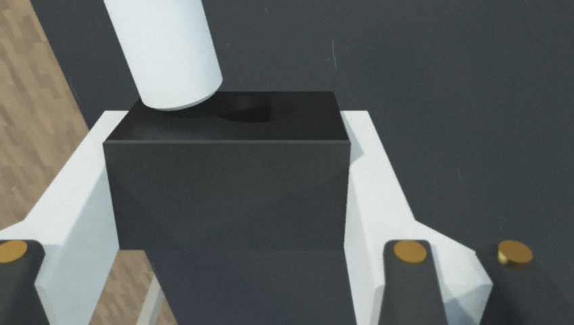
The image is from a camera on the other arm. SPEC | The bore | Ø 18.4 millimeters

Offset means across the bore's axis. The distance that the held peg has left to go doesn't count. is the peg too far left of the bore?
yes
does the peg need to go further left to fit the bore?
no
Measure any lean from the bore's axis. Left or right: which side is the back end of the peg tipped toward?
Left
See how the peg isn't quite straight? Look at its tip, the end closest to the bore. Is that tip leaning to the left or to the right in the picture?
Right
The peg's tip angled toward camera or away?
away
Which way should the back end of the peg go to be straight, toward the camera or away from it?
Away from the camera, by 7°.
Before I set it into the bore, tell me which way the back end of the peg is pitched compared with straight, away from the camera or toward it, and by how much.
Toward the camera by 7°
